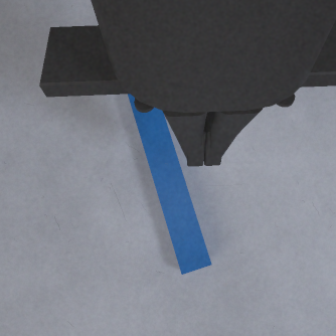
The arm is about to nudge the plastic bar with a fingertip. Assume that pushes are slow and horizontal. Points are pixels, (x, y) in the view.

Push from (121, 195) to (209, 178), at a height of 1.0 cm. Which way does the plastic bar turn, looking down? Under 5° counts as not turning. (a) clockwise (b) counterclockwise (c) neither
b
